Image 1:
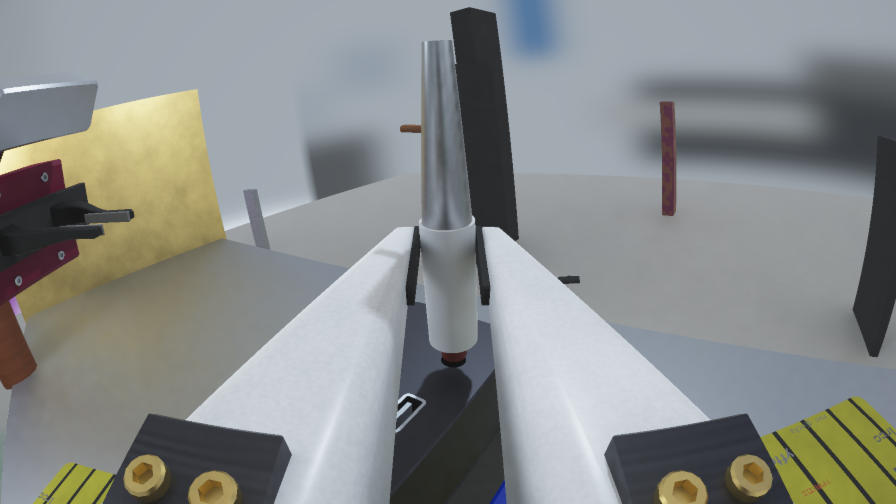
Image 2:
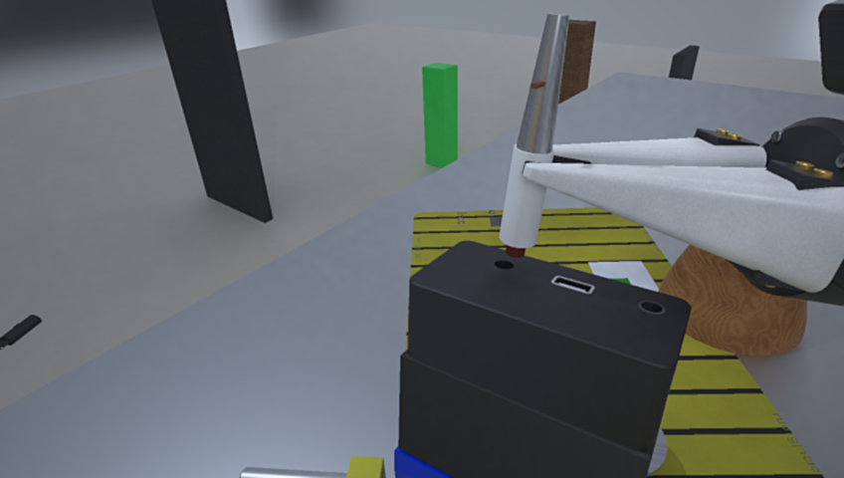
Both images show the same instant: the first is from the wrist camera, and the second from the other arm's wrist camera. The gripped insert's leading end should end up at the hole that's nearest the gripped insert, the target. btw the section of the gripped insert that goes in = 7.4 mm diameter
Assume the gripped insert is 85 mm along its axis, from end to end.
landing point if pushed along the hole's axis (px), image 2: (513, 264)
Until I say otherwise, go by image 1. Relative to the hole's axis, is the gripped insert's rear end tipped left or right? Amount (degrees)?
left, 3 deg
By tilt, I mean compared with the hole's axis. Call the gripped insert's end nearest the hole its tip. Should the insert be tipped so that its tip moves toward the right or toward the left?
Its tip should move toward the left.
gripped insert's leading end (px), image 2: (514, 253)
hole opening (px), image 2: (504, 264)
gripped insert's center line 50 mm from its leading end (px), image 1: (445, 188)
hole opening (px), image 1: (453, 359)
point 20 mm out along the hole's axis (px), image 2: (509, 216)
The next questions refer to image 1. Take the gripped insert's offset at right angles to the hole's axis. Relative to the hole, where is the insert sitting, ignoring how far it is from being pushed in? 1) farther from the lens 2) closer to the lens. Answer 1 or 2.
2
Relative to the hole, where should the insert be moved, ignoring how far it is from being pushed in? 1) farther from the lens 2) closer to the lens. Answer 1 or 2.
1
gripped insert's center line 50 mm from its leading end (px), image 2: (538, 125)
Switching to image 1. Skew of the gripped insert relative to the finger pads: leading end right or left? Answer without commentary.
right
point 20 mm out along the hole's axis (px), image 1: (454, 303)
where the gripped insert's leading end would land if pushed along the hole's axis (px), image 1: (454, 367)
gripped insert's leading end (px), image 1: (454, 354)
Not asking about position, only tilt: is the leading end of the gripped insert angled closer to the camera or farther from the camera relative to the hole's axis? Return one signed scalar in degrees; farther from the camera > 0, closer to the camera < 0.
+2
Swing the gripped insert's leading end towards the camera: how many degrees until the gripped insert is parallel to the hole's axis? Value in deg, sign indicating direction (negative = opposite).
+2
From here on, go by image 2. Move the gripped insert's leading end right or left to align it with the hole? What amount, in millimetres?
left, 3.6 mm
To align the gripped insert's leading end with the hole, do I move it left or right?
left
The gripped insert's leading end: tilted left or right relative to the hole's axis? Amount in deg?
left, 3 deg
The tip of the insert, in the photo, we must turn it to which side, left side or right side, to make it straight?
right
